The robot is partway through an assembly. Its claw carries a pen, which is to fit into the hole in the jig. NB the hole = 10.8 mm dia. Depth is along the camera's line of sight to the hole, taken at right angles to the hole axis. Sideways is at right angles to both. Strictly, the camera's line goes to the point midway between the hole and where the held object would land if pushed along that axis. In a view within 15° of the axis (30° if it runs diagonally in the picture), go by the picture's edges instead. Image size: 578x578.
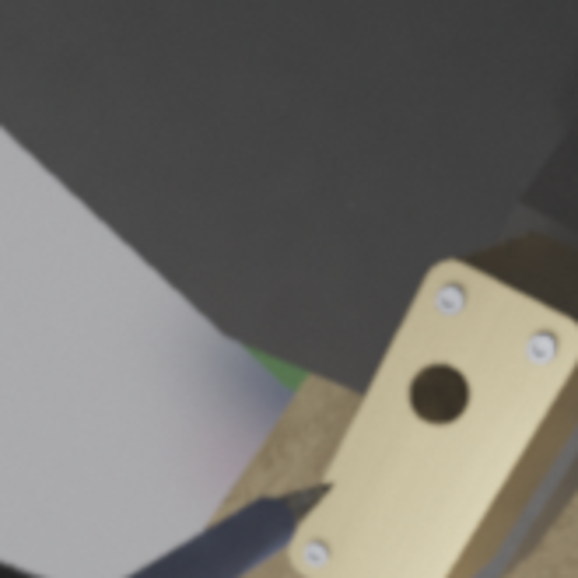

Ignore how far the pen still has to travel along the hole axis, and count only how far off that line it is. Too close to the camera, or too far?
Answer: Too close.
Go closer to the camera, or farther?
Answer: Farther.
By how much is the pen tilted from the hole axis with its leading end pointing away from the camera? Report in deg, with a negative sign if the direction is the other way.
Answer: -7
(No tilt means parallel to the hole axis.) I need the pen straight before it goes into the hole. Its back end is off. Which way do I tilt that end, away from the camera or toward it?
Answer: Toward the camera.
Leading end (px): (332, 484)
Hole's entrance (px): (438, 394)
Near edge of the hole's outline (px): (466, 378)
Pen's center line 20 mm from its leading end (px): (256, 532)
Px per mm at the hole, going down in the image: 5.9
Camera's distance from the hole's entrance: 24.3 cm
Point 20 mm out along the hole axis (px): (392, 420)
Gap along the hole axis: 50 mm
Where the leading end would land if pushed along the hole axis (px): (460, 409)
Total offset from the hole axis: 4 mm
